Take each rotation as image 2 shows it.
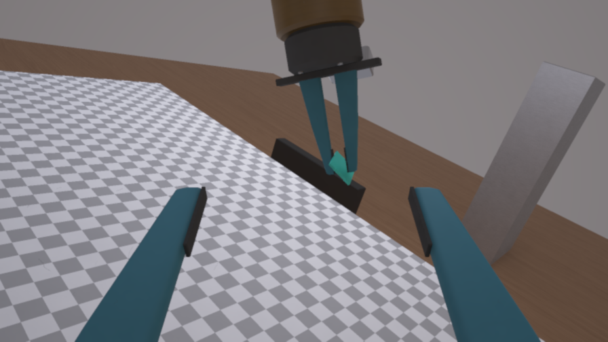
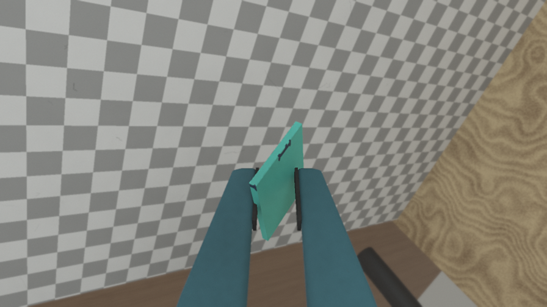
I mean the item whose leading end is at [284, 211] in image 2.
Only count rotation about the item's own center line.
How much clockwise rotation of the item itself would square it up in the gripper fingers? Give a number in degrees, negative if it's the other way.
-31

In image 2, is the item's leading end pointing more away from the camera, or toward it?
Away
